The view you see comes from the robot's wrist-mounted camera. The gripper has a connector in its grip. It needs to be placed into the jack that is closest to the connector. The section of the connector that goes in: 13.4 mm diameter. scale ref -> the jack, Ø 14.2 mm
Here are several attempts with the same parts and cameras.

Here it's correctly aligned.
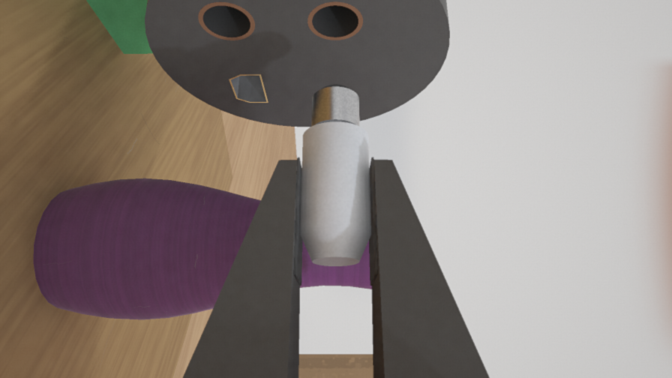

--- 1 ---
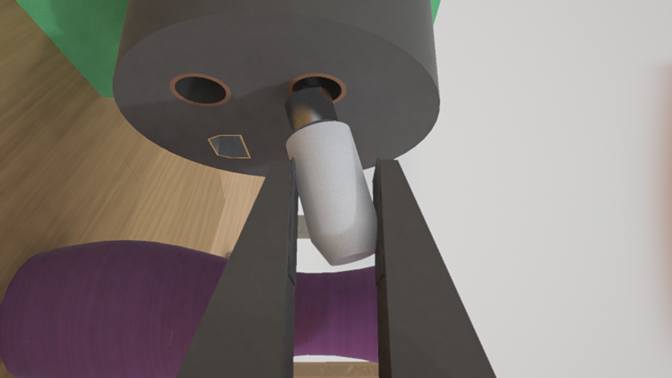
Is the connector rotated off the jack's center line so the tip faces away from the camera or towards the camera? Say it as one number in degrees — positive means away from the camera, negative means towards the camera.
-0.8

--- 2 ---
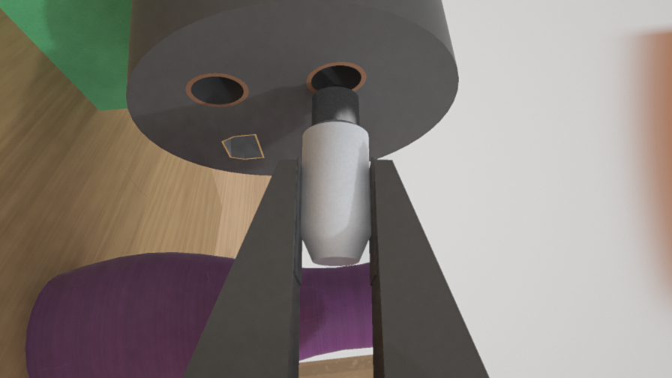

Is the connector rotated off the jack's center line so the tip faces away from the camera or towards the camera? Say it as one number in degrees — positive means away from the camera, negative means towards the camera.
0.8

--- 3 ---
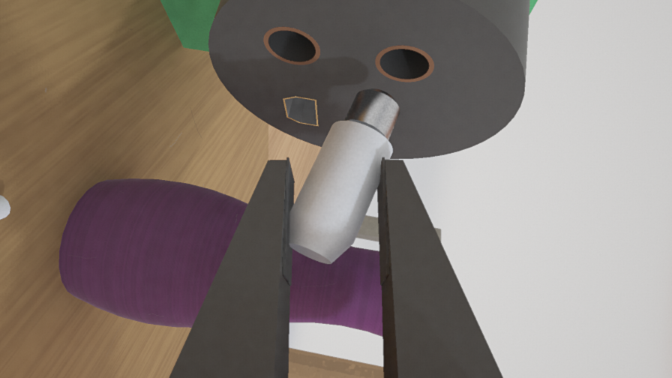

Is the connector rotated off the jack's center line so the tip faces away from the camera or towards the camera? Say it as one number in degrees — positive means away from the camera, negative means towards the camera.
0.0
